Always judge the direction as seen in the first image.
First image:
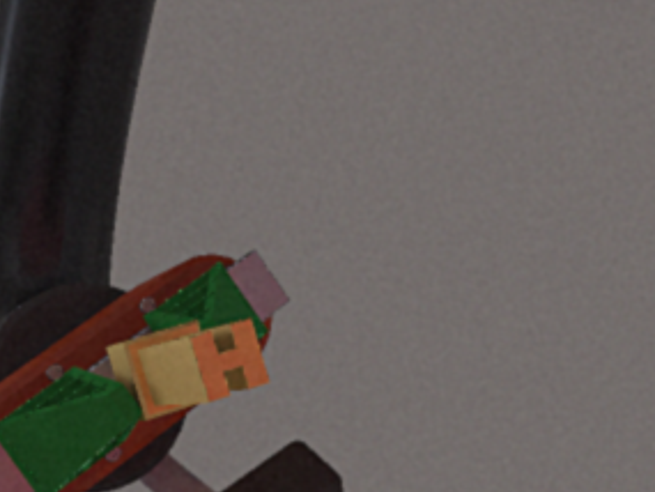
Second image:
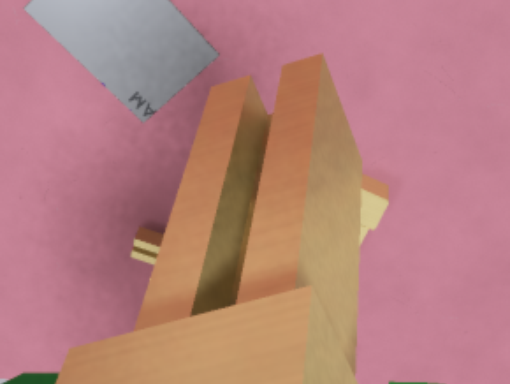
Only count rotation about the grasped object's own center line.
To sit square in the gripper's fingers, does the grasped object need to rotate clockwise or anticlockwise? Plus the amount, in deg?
18.7° anticlockwise
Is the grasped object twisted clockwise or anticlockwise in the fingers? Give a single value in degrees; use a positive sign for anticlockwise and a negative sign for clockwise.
-18.7
